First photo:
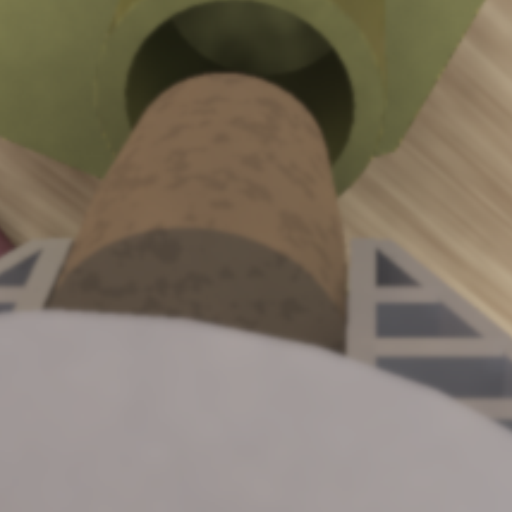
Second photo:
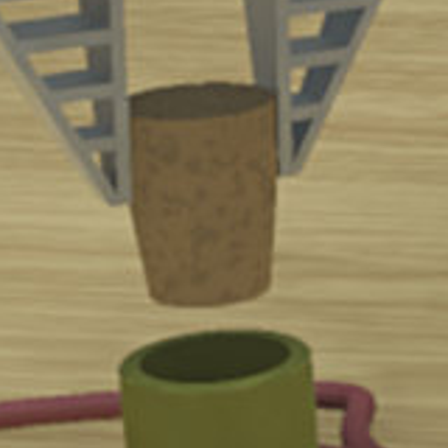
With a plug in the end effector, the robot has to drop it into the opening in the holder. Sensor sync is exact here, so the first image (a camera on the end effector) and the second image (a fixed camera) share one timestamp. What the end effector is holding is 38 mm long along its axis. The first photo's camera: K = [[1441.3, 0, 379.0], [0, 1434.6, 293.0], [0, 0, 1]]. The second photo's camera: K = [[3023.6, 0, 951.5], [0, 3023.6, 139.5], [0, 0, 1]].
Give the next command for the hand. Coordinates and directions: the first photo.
It's lined up and straight, so guide it straight in.
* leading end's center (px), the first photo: [230, 161]
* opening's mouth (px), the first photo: [240, 106]
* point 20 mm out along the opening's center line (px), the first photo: [226, 187]
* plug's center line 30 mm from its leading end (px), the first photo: [204, 308]
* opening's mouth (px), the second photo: [215, 358]
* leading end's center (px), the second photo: [210, 289]
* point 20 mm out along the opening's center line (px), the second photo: [207, 260]
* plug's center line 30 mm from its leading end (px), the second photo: [198, 140]
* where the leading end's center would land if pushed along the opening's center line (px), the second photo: [215, 358]
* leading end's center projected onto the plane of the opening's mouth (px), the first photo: [239, 105]
